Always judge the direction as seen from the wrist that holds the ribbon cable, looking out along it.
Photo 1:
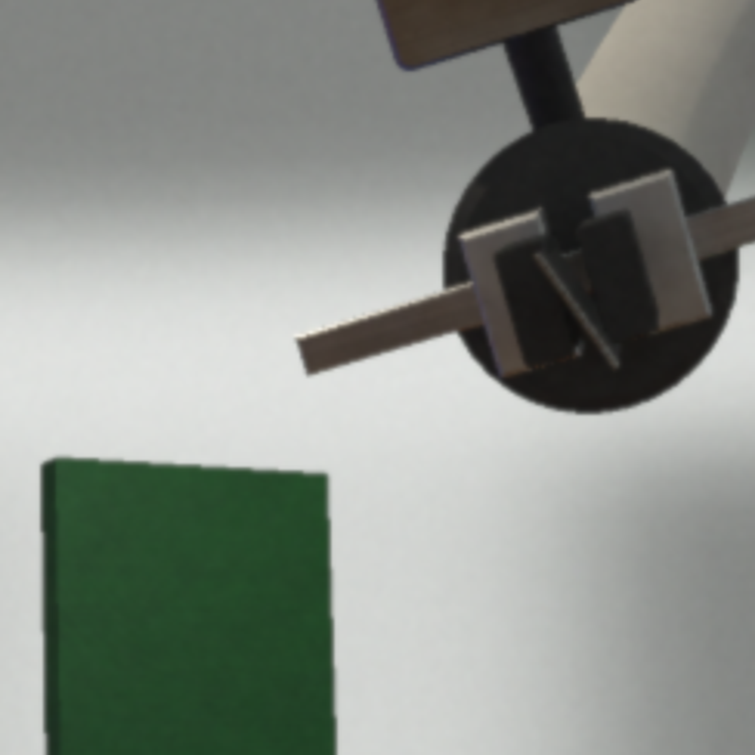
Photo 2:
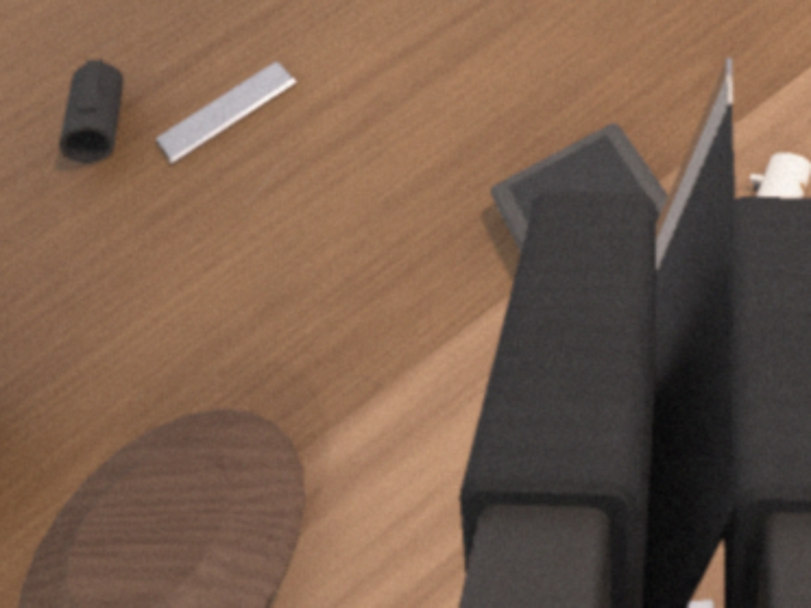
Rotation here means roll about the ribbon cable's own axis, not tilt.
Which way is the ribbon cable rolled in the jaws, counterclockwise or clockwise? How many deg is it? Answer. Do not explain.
19° clockwise
